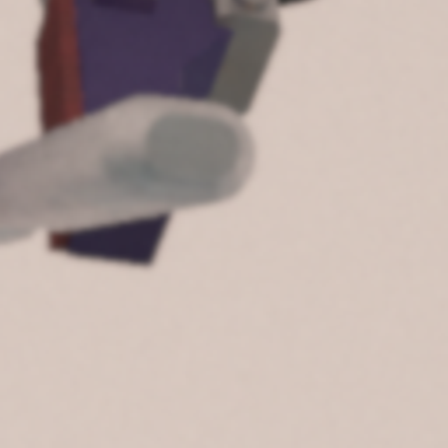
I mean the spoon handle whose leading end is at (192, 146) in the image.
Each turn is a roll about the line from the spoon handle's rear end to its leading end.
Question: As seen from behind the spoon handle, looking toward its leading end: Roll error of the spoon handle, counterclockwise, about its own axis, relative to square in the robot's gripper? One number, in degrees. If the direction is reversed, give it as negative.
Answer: -2
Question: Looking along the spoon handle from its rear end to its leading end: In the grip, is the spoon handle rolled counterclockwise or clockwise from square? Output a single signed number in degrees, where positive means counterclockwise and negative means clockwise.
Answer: -2
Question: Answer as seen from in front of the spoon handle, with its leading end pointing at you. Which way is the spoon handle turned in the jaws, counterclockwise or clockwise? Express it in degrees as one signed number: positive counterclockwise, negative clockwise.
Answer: 2
